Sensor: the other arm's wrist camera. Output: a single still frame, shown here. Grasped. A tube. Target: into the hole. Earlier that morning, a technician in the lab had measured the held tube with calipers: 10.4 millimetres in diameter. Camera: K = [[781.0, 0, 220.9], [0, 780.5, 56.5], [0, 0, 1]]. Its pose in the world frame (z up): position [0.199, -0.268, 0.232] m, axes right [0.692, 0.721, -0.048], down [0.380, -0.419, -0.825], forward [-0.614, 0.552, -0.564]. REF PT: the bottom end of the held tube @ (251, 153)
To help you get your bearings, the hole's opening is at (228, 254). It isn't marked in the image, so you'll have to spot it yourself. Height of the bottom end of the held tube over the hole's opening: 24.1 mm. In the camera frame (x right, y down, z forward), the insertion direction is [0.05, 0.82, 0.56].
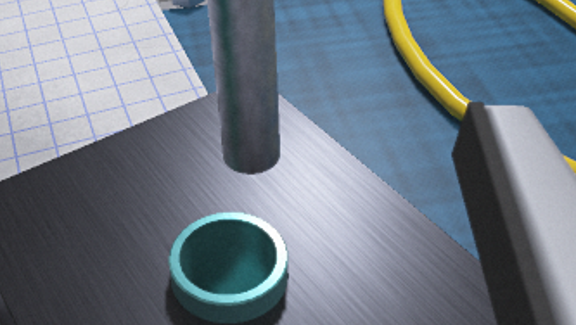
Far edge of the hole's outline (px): (227, 218)
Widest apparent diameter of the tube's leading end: 57 px
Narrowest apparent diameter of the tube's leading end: 39 px
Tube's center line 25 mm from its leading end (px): (243, 40)
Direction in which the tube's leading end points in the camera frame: [0.08, 0.81, 0.59]
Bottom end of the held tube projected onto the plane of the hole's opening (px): (254, 246)

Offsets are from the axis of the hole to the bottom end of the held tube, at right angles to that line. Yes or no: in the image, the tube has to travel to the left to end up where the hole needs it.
Yes

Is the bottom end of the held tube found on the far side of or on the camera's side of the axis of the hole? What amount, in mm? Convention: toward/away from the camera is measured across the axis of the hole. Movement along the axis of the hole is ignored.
Far side, 1.9 mm

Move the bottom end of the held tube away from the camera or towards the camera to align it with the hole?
Towards

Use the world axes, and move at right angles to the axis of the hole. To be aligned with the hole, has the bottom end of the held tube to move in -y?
Yes

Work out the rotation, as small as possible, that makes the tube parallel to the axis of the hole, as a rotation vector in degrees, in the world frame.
[-2, 0, 0]

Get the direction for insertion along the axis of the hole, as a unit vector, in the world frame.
[0.00, 0.00, -1.00]

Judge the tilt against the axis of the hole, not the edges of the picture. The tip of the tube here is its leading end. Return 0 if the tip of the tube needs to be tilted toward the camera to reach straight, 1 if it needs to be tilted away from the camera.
0
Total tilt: 2°
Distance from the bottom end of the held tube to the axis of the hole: 5.7 mm
